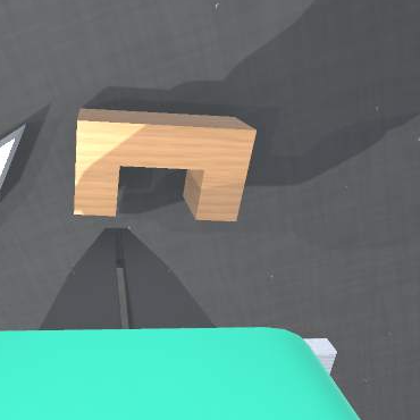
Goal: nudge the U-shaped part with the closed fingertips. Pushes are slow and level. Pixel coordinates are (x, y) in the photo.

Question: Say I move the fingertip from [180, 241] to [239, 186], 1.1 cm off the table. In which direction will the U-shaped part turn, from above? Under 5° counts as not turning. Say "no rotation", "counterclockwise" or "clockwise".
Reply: counterclockwise
